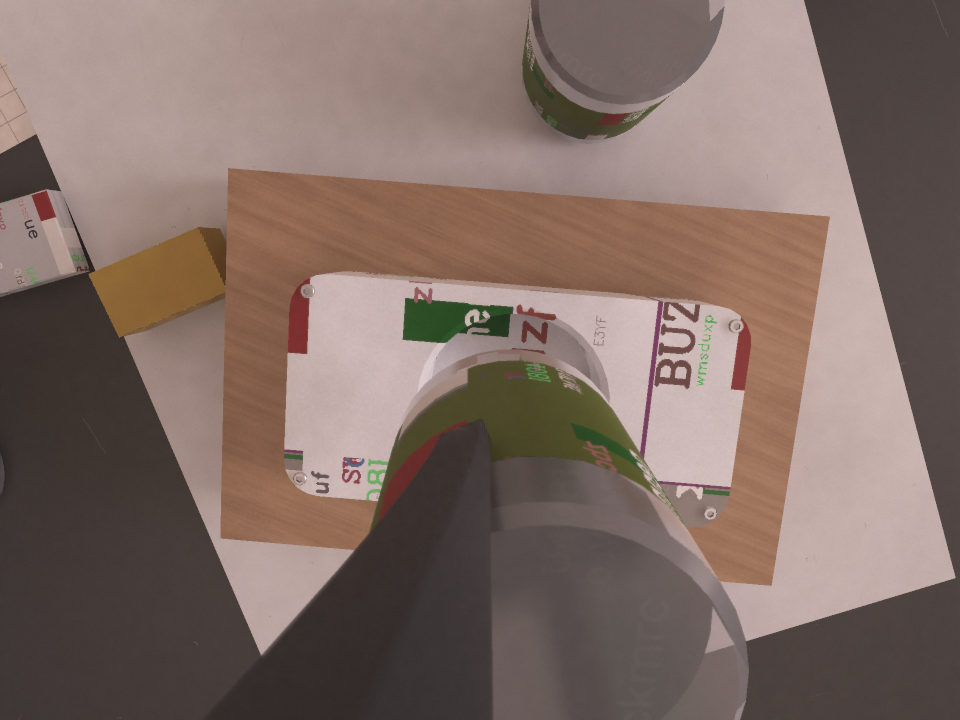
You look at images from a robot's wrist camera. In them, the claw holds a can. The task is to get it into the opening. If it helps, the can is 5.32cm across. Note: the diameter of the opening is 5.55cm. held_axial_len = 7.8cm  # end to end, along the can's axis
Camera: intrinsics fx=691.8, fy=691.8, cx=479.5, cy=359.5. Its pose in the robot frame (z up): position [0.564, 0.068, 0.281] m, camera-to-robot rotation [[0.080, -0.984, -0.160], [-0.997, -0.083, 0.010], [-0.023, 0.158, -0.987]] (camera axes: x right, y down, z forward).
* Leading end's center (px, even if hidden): (507, 456)
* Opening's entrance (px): (513, 404)
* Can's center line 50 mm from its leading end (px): (525, 576)
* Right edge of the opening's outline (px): (603, 404)
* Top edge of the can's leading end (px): (509, 355)
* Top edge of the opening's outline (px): (513, 314)
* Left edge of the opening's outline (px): (423, 403)
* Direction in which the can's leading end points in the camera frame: [-0.02, -0.26, 0.97]
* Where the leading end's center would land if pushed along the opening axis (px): (505, 407)
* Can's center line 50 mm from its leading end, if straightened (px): (513, 547)
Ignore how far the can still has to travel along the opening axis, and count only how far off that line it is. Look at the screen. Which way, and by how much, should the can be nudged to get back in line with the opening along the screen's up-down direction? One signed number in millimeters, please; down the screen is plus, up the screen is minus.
-1.0 mm
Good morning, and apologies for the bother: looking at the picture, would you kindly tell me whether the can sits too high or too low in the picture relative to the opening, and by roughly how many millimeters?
Too low, by 1.0 mm
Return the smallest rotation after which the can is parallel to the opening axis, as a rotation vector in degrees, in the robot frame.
[-3, 6, 0]
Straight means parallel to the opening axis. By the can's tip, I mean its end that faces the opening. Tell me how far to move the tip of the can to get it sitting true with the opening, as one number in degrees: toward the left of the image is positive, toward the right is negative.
-2.4°
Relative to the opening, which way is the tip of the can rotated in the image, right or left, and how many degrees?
Left, 2.4 degrees
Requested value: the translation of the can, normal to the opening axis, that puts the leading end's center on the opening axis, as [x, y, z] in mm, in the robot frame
[1.2, -2.3, 0.0]
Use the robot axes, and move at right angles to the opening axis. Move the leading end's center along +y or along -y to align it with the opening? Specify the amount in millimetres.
-y, 2.3 mm
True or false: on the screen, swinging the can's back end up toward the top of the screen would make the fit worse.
False
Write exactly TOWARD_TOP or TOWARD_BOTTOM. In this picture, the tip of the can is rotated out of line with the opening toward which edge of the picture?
TOWARD_TOP
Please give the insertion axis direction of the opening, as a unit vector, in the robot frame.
[0.00, 0.00, -1.00]
